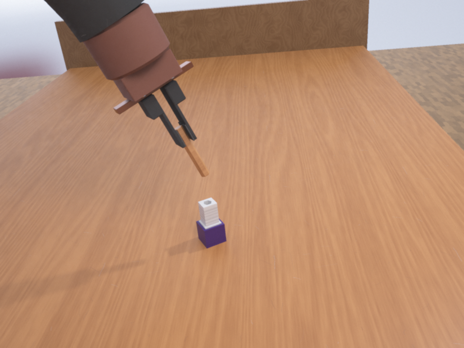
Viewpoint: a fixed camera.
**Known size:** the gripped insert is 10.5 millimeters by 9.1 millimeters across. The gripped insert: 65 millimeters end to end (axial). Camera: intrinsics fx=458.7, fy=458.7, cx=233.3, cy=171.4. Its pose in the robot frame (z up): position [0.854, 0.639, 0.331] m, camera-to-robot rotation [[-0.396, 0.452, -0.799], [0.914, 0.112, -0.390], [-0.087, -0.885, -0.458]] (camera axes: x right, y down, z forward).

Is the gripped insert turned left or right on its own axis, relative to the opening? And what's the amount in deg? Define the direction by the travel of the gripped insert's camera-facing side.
Hard to tell from this view: somewhere between 6° left and 44° right. A closer look or another angle would help.

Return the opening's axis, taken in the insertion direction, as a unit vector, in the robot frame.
[0.00, 0.00, -1.00]

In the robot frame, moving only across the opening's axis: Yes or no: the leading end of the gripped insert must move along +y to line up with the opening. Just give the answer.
No

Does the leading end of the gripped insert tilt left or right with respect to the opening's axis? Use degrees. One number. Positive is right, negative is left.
21

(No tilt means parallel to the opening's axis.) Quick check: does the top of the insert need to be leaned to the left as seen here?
No.

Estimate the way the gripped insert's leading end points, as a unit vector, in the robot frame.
[-0.18, 0.31, -0.93]

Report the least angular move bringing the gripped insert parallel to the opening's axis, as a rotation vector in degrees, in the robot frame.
[-18, -10, 0]

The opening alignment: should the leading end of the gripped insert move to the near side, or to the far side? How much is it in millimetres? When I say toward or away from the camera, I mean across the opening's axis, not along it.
Unclear from this view: somewhere between 3.0 mm to the far side and 14.0 mm to the far side. I'd look again from closer, or from another side.

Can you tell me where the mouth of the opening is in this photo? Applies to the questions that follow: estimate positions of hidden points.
(207, 202)

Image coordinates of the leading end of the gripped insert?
(205, 174)

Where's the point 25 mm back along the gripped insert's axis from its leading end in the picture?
(195, 157)

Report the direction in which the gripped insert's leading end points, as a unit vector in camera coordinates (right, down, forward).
[0.44, 0.78, 0.44]

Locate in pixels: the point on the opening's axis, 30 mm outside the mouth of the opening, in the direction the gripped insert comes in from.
(204, 180)

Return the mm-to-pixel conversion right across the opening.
0.8

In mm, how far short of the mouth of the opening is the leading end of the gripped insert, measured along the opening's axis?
40.0 mm
